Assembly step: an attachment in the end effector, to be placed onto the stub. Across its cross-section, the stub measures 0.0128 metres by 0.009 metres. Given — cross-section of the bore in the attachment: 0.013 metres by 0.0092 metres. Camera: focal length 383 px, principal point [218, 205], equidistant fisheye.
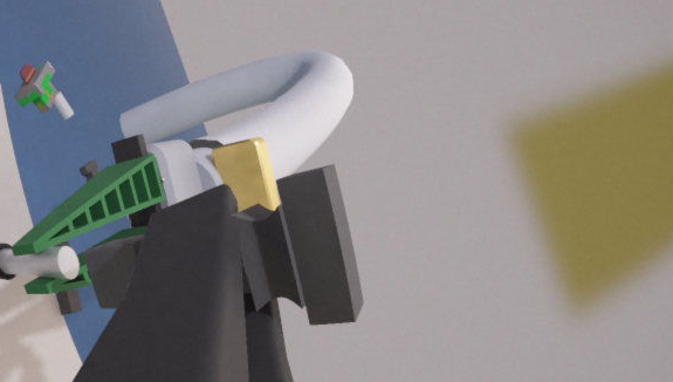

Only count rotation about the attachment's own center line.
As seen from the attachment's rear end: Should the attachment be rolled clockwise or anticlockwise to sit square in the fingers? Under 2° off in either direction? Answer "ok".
anticlockwise

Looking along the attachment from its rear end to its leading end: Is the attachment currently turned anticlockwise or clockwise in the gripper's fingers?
clockwise
